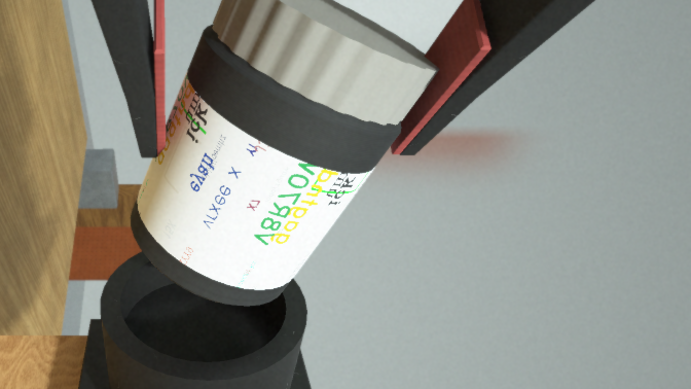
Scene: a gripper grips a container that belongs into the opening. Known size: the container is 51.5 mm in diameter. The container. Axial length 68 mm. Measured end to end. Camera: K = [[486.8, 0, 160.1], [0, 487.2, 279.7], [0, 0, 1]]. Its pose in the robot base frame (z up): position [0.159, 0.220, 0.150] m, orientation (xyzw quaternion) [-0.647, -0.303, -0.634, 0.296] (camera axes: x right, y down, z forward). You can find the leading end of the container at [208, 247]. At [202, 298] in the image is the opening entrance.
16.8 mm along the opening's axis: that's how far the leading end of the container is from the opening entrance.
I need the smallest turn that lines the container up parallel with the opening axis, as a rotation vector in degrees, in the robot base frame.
[0, -21, -1]
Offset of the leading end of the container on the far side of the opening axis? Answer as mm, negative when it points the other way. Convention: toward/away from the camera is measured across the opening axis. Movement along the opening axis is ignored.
5.0
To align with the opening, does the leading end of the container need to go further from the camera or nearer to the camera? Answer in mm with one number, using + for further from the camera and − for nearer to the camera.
-5.0
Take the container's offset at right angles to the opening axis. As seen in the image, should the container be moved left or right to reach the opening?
Left
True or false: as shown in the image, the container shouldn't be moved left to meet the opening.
False
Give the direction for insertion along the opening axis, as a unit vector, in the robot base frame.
[1.00, 0.00, 0.00]
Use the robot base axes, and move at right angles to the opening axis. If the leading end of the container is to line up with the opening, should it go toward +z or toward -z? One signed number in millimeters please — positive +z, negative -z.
-1.3
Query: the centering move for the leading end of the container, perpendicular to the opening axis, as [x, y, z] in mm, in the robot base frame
[0.0, -4.9, -1.3]
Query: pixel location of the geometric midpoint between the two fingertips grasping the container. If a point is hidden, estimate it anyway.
[276, 134]
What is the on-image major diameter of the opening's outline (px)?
166
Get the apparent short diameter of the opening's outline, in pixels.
111
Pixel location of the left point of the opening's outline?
[121, 293]
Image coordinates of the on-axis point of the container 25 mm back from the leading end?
[245, 179]
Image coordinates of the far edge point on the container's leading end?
[210, 207]
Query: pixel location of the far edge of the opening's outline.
[205, 250]
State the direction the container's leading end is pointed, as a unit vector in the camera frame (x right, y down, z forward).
[-0.35, 0.70, 0.62]
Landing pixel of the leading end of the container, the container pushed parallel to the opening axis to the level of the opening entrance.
[205, 288]
